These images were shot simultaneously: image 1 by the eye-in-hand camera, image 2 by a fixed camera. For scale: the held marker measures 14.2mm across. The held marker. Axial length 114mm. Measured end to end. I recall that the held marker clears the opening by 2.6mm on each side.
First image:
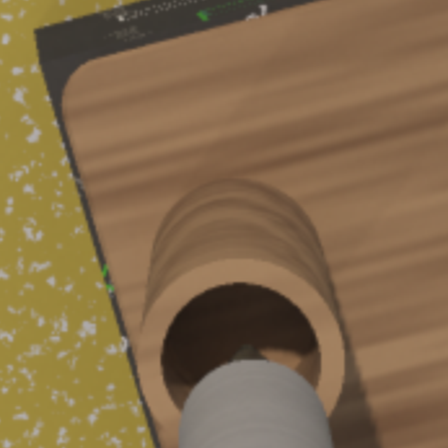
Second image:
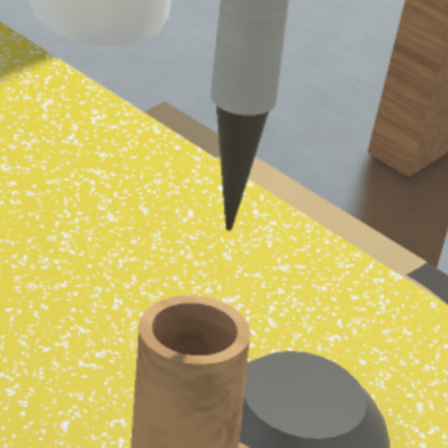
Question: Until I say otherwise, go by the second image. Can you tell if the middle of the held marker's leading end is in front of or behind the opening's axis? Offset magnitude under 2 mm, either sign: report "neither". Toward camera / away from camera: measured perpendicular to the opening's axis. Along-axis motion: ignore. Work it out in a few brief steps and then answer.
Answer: The second image: leading end at [228, 229], opening at [194, 328]
The first image: leading end at [247, 350], opening at [241, 363]
Let g be the gap along the axis, d the offset away from the second image's camera, and s the offset to the right in the second image
s ≈ 5.6 mm
In the second image it looks 22.5 mm out along the axis: 0.8 g + 0.61 d = 22.5
In the first image it looks -1.3 mm out along the axis: 0.25 g - 0.72 d - 0.65 s = -1.3
Solving: g = 24.2 mm, d = 5.2 mm
=> Behind

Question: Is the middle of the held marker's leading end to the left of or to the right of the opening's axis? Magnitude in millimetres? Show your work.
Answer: Leading end at [228, 229], opening at [194, 328]
Gap along the axis ≈ 24.3 mm
Pushed straight in, it lands at [220, 317]
Its miss has a component of 24.6 px to the right
Scale that way ≈ 4.42 px/mm
Offset = 24.6 / 4.42 = 5.6 mm
=> Right, 5.6 mm

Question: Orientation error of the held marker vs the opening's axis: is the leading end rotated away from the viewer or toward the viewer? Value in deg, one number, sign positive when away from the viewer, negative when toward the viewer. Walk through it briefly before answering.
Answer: If it were straight, the held marker would be seen about 56° from end-on
It's seen about 56° from end-on
Its rear end leans 56 - 56 = 0°
=> 0

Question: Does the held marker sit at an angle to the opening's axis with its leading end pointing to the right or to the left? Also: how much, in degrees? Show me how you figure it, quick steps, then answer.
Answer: Leading end at [228, 229]
50 mm back along its center line: [251, 30]
If it were straight, that would be at [247, 30]
The difference has a component of 3.5 px to the right
At about 4.82 px/mm, that's 3.5 / 4.82 = 0.7 mm
Its rear end leans asin(0.7 / 50) = 1° that way, so its leading end points to the left
=> Left, 1°
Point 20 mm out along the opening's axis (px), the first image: [243, 407]
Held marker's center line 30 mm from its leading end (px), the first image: [253, 422]
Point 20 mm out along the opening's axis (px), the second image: [201, 256]
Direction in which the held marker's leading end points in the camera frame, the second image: [-0.06, 0.87, 0.50]
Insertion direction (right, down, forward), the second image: [-0.05, 0.87, 0.50]
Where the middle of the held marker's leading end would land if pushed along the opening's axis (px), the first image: [244, 300]
